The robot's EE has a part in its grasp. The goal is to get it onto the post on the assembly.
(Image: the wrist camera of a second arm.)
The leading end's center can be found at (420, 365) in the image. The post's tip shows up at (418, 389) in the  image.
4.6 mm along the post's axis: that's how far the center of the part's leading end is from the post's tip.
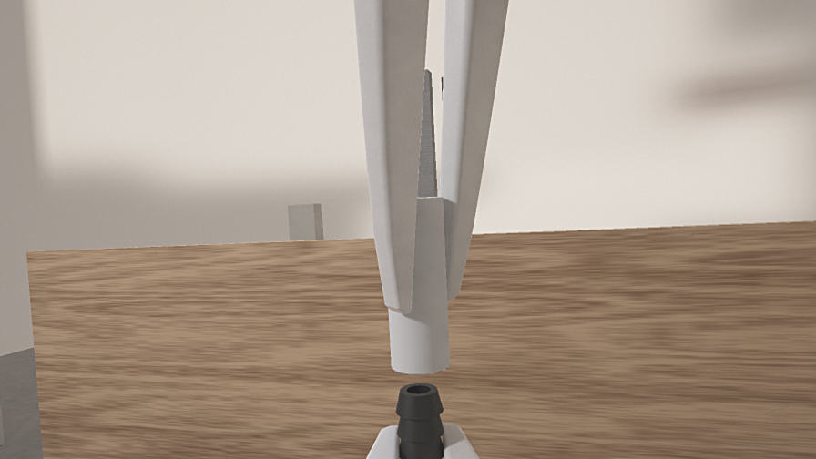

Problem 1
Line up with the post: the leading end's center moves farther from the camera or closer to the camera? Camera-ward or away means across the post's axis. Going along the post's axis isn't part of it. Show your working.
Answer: Leading end at (420, 365), post at (418, 389)
Gap along the axis ≈ 4.6 mm
Pushed straight on, it lands at (421, 385)
Its miss has a component of 3.9 px farther from the camera
Scale that way ≈ 1.51 px/mm
Offset = 3.9 / 1.51 = 2.6 mm
So: Closer

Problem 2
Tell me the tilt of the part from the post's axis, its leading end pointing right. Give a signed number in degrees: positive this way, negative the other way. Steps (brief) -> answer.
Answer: Leading end at (420, 365)
20 mm back along its center line: (416, 279)
If it were straight, that would be at (416, 279)
The difference has a component of 0.0 px left
At about 4.42 px/mm, that's 0.0 / 4.42 = 0.0 mm
Its tail end leans asin(0.0 / 20) = 0° that way
So: 0
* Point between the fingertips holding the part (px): (424, 304)
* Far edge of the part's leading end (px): (420, 357)
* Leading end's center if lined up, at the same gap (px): (417, 369)
